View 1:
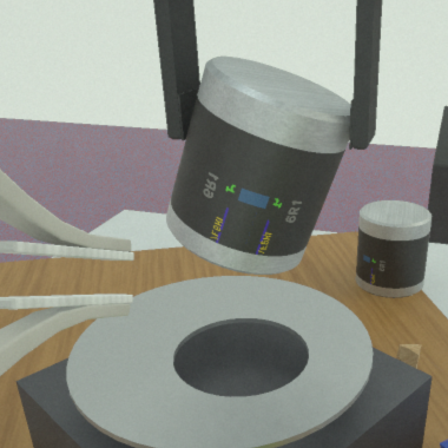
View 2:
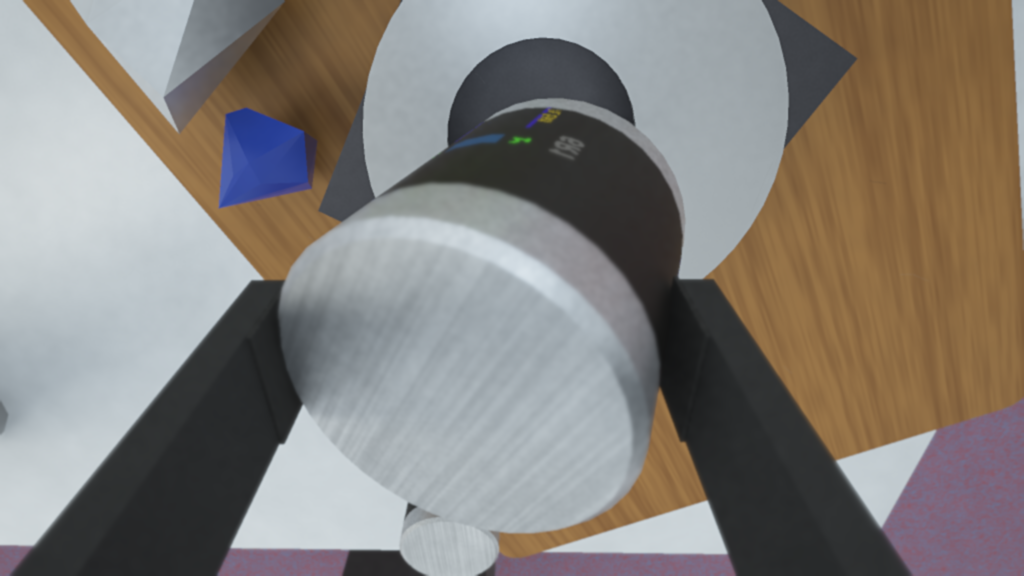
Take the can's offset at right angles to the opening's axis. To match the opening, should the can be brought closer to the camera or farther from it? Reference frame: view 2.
Closer
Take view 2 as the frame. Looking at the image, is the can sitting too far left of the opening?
No
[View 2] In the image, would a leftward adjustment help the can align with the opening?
Yes
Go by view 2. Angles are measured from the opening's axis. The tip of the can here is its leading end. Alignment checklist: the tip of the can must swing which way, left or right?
left
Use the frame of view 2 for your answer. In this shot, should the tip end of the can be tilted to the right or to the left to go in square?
It should be tilted to the left.
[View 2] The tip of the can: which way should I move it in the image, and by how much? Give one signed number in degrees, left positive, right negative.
19°
